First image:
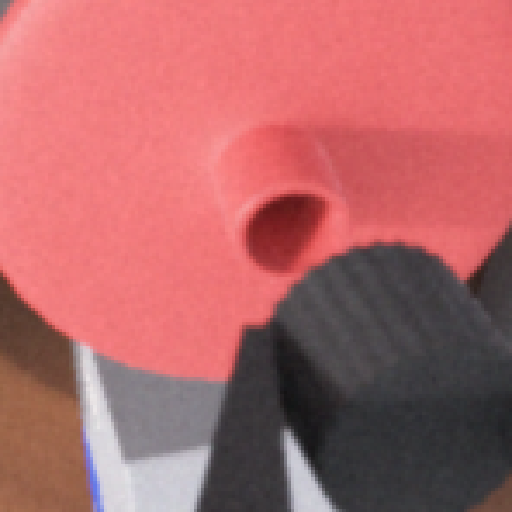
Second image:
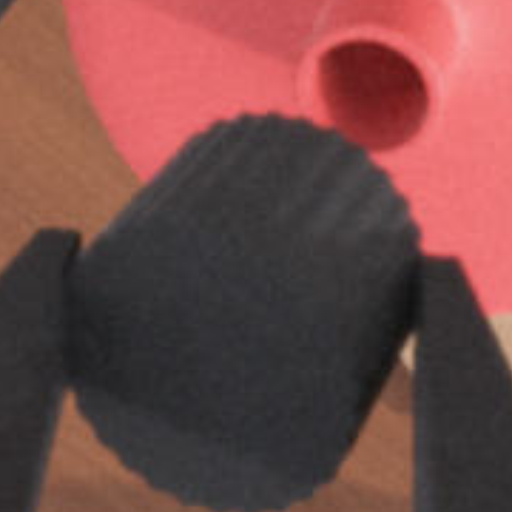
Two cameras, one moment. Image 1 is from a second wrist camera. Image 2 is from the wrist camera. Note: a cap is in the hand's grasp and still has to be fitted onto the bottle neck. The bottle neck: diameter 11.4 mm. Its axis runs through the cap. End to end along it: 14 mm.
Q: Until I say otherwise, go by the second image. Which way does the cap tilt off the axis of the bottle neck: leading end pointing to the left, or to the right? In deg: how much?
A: 9 degrees right

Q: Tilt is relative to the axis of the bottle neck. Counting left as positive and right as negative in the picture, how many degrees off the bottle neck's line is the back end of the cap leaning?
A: 9°

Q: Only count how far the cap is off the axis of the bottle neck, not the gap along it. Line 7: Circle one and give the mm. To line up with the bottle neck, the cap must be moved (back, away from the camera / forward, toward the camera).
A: Forward, toward the camera, 2 mm

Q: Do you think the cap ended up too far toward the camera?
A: No
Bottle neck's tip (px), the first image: [292, 233]
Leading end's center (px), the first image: [361, 332]
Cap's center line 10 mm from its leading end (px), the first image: [411, 410]
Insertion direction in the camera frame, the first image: [-0.12, -0.42, 0.90]
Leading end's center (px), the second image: [288, 245]
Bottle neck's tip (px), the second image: [367, 96]
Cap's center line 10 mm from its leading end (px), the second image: [226, 333]
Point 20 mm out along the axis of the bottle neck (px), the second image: [313, 248]
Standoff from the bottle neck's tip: 17 mm
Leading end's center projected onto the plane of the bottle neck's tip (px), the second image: [337, 116]
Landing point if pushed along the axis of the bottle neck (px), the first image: [316, 214]

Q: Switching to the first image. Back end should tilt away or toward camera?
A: toward

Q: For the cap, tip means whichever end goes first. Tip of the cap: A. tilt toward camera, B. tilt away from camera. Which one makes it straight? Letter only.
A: B
